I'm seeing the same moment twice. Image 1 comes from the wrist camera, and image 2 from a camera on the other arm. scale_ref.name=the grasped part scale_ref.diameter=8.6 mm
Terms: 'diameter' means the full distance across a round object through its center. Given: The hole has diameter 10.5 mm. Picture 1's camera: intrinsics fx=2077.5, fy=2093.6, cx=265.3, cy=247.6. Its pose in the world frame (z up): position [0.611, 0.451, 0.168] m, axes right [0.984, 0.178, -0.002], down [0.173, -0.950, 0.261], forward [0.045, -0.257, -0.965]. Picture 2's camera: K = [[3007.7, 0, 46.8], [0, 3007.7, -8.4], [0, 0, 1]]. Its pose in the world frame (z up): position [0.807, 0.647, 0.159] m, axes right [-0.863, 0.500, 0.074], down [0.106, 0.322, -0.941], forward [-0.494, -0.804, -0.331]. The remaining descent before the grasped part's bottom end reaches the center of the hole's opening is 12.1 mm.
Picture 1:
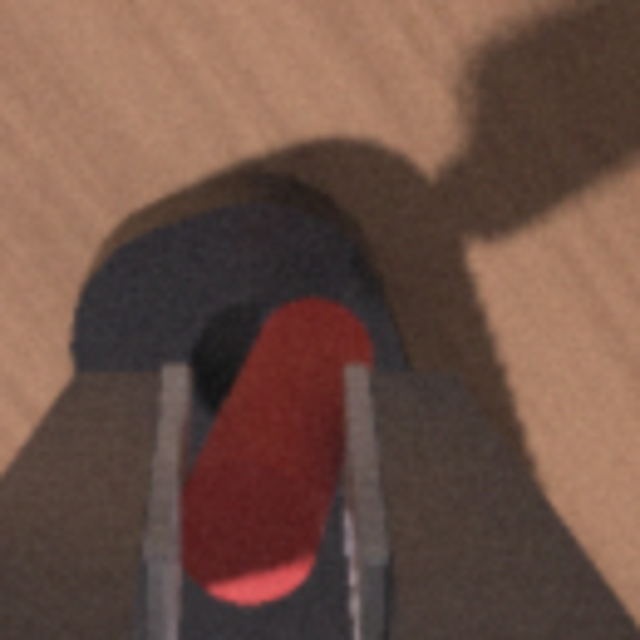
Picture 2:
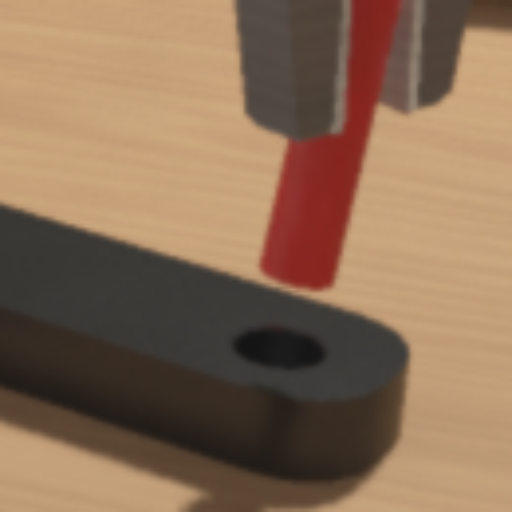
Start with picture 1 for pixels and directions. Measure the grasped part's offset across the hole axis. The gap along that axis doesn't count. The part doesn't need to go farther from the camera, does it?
Yes, it does.
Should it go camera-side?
No.
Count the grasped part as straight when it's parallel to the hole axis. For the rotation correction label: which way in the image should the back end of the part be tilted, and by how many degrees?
Right, 7.6°
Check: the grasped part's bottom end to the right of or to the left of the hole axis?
Right
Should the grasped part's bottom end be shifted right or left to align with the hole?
Left
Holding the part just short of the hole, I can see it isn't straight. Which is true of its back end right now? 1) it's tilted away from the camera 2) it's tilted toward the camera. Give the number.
2
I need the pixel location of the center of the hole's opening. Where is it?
[258, 370]
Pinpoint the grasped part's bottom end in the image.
[314, 355]
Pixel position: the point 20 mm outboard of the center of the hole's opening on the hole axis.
[257, 461]
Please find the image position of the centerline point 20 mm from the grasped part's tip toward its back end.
[279, 442]
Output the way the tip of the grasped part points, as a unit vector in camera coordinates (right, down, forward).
[0.13, -0.23, 0.96]
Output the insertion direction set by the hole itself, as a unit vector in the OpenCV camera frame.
[0.00, -0.26, 0.97]
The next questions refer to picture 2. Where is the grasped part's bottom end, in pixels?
[296, 274]
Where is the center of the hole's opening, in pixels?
[279, 346]
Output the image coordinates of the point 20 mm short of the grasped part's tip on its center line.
[336, 105]
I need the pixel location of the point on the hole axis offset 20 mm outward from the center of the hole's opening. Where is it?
[297, 185]
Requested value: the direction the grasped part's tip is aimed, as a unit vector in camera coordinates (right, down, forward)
[-0.19, 0.94, 0.27]
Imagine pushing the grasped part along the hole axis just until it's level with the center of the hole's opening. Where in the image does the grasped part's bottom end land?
[285, 373]
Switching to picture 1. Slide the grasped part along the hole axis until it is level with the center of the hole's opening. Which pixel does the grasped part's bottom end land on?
[311, 307]
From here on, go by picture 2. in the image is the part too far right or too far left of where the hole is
too far right
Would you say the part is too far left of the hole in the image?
No
